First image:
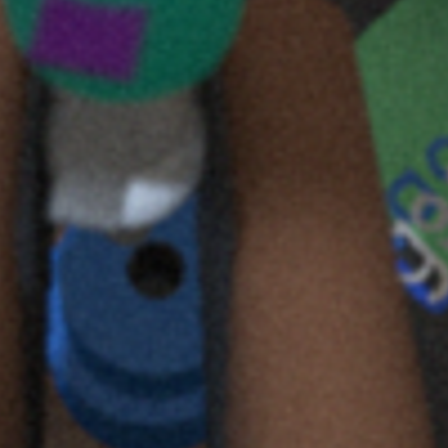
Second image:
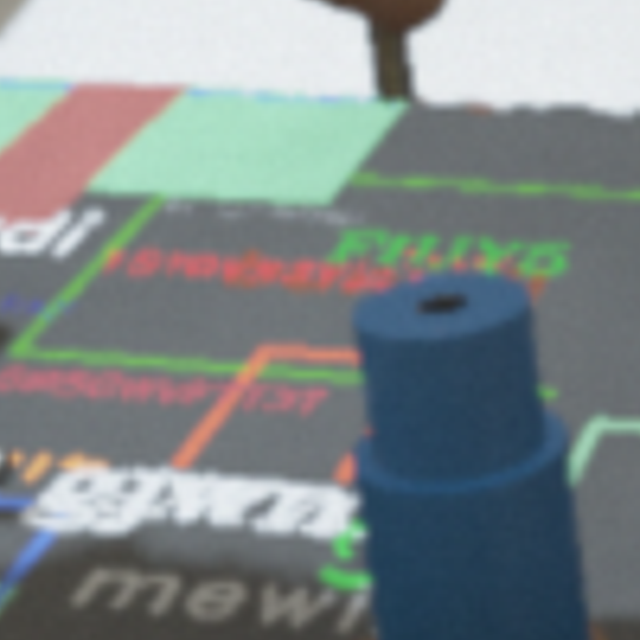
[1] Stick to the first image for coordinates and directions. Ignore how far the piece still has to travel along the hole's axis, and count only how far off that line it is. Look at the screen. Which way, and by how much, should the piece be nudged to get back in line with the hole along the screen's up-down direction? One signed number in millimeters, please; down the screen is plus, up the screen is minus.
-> -0.7 mm

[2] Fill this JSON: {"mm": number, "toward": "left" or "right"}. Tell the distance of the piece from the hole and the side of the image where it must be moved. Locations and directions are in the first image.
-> {"mm": 2.5, "toward": "right"}

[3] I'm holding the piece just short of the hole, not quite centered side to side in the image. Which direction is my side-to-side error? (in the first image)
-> Leftward.

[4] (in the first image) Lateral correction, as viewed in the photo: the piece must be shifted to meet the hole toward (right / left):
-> Right
